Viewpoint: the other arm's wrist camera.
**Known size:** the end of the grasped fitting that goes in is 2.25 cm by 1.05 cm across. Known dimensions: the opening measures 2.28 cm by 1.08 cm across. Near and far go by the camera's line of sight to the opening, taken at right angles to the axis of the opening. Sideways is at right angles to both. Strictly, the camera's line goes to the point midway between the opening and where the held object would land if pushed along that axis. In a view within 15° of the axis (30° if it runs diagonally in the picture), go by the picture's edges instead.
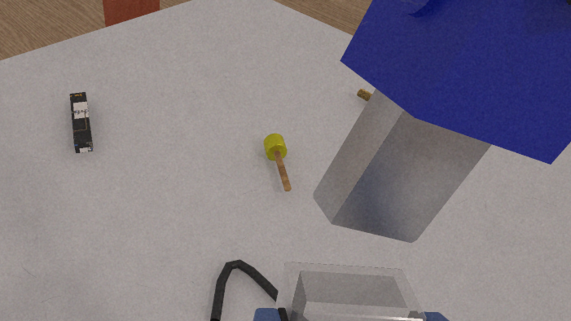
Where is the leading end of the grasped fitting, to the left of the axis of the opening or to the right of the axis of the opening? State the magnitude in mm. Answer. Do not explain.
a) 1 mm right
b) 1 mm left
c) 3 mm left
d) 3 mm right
c
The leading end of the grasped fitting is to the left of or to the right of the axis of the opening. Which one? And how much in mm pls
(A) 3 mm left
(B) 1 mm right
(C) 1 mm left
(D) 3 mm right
A
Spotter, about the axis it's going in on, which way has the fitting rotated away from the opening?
Counterclockwise
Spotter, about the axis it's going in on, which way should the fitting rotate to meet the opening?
Clockwise
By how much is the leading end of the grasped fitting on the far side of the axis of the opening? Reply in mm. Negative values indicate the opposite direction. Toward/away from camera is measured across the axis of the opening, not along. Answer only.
3
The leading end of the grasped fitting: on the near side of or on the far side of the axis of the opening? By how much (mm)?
3 mm to the far side
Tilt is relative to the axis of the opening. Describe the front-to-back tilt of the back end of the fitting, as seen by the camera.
Leaning away from the camera
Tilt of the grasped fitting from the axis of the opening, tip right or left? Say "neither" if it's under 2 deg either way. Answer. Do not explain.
left
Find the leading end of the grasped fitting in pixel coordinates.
[361, 220]
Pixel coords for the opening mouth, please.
[351, 288]
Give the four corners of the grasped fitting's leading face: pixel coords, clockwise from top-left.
[313, 198], [388, 217], [411, 243], [331, 224]
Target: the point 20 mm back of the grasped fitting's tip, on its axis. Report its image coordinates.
[416, 141]
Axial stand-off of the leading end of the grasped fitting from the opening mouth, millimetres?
17 mm
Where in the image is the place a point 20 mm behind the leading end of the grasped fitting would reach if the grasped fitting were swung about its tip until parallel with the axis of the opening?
[388, 137]
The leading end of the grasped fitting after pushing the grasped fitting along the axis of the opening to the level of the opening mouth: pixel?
[343, 278]
